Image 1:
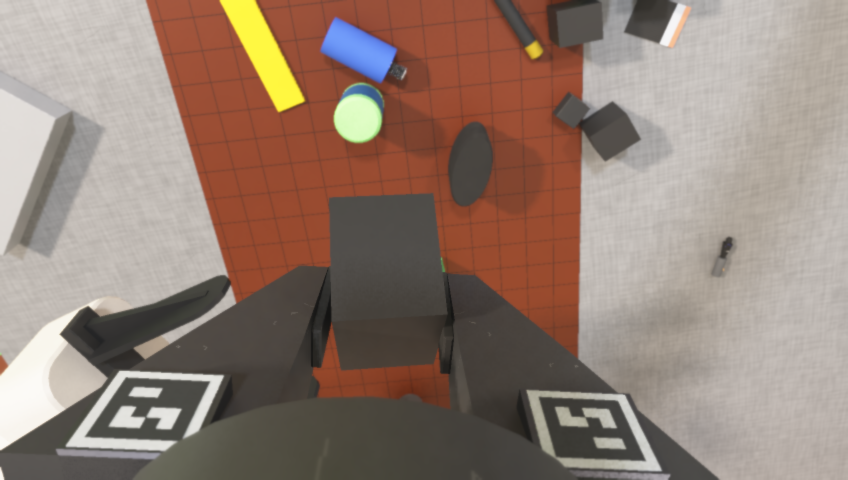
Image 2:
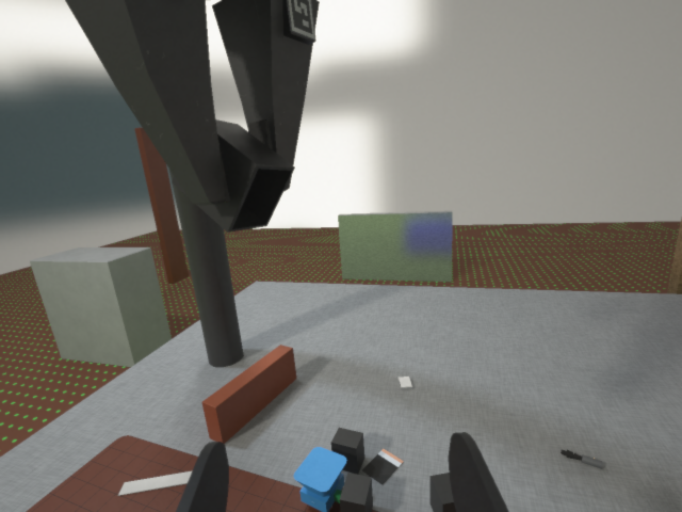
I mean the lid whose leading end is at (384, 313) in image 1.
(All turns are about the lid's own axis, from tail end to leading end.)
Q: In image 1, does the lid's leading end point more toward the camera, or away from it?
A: away
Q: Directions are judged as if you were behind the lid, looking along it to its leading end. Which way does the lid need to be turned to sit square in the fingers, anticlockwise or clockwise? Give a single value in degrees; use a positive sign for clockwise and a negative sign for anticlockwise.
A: 7
